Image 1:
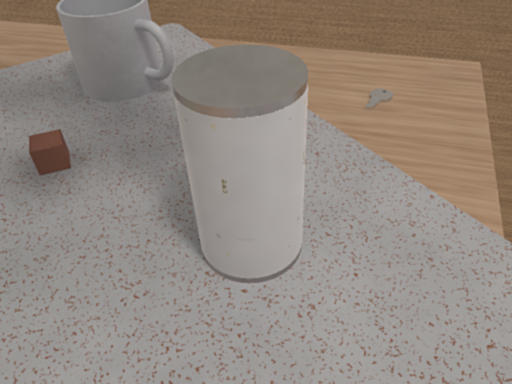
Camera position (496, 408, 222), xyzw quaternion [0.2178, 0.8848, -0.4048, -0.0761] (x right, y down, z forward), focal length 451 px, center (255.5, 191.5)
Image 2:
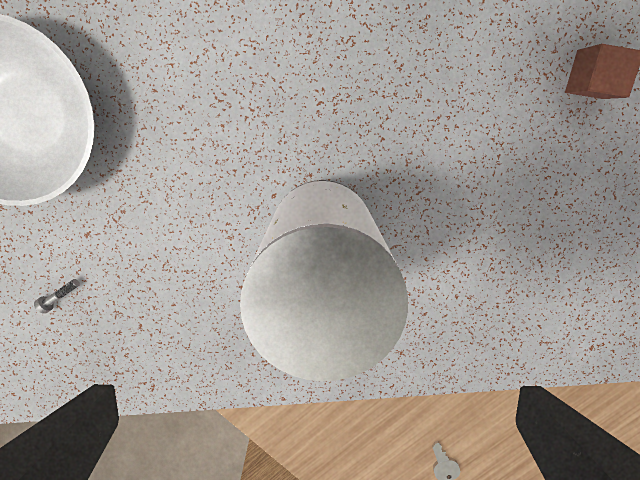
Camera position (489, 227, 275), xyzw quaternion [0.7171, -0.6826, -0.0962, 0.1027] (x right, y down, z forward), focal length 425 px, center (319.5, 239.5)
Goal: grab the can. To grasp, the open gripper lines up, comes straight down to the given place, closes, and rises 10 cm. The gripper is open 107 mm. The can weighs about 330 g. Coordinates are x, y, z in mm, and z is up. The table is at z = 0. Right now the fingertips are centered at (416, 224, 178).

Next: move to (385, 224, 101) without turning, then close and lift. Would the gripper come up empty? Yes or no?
Yes

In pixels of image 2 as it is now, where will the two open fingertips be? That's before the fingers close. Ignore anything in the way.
(197, 351) and (430, 351)

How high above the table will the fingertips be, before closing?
101 mm
